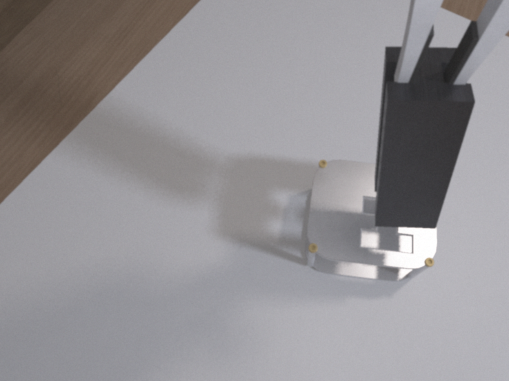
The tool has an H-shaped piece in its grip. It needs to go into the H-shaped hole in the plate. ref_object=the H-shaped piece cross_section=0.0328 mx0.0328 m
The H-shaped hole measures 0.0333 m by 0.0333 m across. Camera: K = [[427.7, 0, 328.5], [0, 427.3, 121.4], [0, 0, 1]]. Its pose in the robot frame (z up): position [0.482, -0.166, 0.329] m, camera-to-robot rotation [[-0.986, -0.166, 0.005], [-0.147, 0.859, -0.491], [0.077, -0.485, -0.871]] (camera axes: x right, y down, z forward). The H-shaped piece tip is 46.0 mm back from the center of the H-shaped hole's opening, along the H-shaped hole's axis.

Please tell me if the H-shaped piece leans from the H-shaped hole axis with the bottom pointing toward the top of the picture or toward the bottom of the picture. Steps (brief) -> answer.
Bottom at [403, 201]
50 mm back along its center line: [413, 146]
If it were straight, that would be at [427, 167]
The difference has a component of 22.2 px toward the top of the picture
At about 1.92 px/mm, that's 22.2 / 1.92 = 11.6 mm
Its tail end leans asin(11.6 / 50) = 13° that way, so its bottom points toward the bottom of the picture
Answer: down
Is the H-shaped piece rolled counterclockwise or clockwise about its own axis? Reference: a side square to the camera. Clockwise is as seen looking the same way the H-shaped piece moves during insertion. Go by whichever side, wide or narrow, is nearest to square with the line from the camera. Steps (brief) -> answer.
Across its bottom, its midline runs from [374, 200] to [432, 203]
Square to the camera, that would run from [375, 195] to [432, 208]
So it's rolled about 12° counterclockwise
Answer: counterclockwise
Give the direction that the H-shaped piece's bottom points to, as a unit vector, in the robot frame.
[-0.14, 0.21, -0.97]
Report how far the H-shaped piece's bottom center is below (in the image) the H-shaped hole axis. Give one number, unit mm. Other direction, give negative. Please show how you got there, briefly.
Bottom at [403, 201], H-shaped hole at [387, 224]
Gap along the axis ≈ 46.0 mm
Pushed straight in, it lands at [387, 224]
Its miss has a component of 0.1 px toward the bottom of the picture
Scale that way ≈ 1.49 px/mm
Offset = 0.1 / 1.49 = 0.1 mm
Answer: +0.1
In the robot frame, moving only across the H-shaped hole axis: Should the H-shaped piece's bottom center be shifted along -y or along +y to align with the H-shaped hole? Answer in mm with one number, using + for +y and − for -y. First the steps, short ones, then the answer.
Move right ≈ 0.0 mm, along [-0.99, -0.15, 0.00]
Move toward the bottom of the picture ≈ 0.0 mm, along [-0.15, 0.99, 0.00]
y: 0.0 × -0.15 + 0.0 × 0.99 = 0.0 mm
Answer: 0.0
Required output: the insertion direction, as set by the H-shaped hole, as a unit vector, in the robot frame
[0.00, 0.00, -1.00]
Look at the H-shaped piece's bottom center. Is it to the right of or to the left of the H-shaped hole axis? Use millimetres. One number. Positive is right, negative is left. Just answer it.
0.0
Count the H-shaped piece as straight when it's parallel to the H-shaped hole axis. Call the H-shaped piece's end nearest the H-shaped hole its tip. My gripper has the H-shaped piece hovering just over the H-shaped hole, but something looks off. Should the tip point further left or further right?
Further left.
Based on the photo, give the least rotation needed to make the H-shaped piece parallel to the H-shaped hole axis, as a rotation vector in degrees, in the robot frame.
[-12, -8, 0]
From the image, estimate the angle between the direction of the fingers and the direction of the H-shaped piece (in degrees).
15
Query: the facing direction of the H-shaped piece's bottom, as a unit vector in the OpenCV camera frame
[0.03, 0.67, 0.74]
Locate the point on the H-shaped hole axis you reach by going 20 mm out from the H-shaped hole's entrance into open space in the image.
[393, 215]
